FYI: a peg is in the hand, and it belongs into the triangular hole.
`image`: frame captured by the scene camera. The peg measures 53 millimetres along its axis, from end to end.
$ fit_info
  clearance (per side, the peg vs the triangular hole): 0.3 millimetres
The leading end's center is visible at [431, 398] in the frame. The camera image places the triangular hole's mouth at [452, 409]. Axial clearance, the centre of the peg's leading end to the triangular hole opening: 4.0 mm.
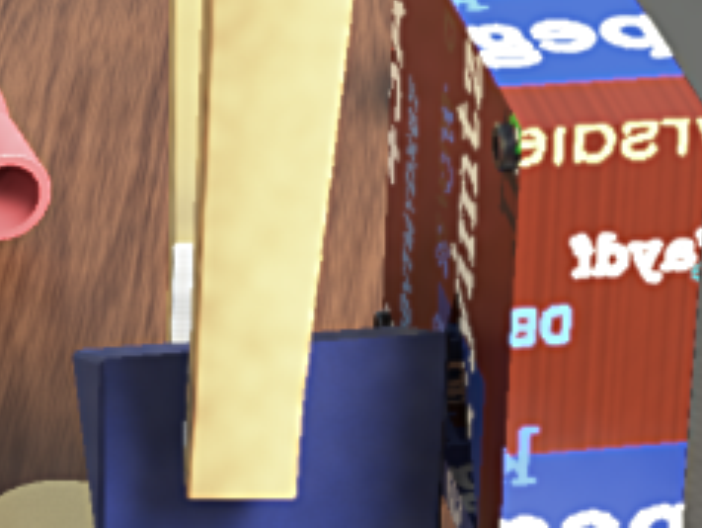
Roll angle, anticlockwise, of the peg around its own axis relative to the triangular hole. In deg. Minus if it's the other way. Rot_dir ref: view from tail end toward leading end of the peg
-31
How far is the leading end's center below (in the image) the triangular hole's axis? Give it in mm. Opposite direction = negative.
-1.9
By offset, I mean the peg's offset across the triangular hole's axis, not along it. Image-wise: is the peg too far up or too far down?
Too far up
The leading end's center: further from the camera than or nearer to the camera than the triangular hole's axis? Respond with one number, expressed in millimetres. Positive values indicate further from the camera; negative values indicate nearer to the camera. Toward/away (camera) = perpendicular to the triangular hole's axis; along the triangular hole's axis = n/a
-4.1
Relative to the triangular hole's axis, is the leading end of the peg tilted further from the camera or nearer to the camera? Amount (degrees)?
0 degrees
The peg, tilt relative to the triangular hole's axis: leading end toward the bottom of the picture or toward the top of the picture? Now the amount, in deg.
0 degrees
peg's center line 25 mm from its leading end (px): [269, 411]
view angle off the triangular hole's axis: 78 degrees
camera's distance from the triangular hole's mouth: 55.6 cm
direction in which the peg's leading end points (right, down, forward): [0.99, -0.05, 0.15]
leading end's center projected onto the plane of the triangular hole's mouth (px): [456, 396]
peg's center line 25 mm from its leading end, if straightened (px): [269, 410]
